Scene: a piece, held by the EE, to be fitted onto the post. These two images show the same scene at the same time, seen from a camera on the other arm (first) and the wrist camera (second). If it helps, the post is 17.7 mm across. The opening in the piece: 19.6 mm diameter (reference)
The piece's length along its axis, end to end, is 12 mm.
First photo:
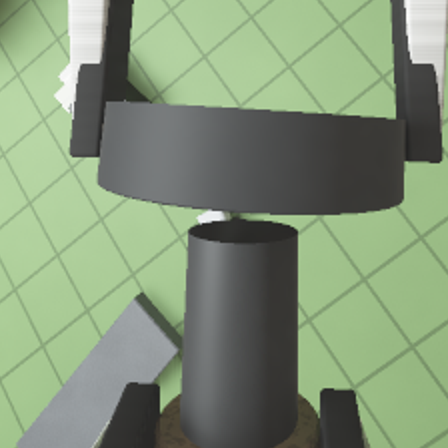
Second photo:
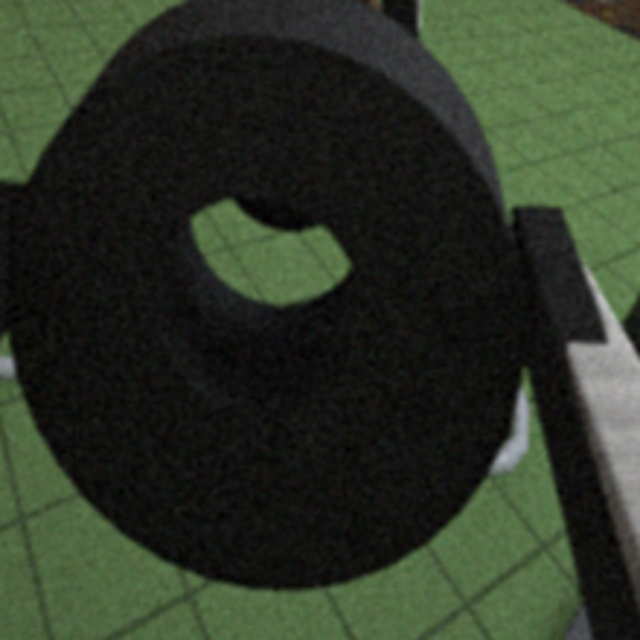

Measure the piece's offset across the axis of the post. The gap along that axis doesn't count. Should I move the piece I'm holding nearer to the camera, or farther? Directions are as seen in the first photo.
I should move it nearer.

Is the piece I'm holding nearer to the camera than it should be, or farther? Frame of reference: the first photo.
It's farther than it should be.

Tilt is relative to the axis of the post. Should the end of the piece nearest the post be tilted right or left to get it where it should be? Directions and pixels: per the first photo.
right

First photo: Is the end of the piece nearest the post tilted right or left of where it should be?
left

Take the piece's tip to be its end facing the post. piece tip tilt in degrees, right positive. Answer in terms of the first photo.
-3

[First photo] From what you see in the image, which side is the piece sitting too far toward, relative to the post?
The right

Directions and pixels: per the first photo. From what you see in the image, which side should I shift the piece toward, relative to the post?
The left

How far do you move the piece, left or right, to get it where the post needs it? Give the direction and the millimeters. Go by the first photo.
1 mm left
